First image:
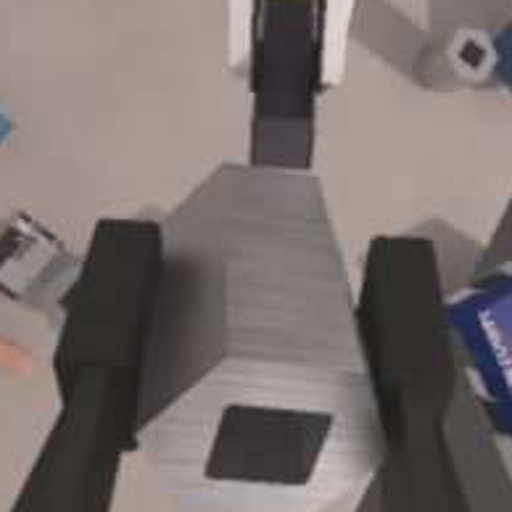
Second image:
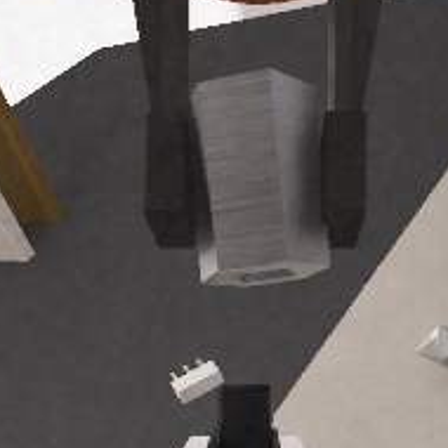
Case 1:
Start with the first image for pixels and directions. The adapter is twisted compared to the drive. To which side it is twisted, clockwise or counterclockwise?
Clockwise
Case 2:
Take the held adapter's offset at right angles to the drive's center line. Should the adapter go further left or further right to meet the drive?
right
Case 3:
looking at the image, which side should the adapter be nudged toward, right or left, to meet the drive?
right
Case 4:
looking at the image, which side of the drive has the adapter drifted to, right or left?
left
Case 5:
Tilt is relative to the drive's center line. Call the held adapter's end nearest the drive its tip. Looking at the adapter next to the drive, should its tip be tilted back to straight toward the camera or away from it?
Its tip should be tilted back toward the camera.
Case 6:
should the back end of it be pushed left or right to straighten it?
left
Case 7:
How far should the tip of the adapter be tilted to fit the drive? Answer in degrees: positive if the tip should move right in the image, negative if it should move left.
+6°
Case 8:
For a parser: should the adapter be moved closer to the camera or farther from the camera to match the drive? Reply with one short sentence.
It should be moved farther from the camera.
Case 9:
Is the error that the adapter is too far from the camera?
No
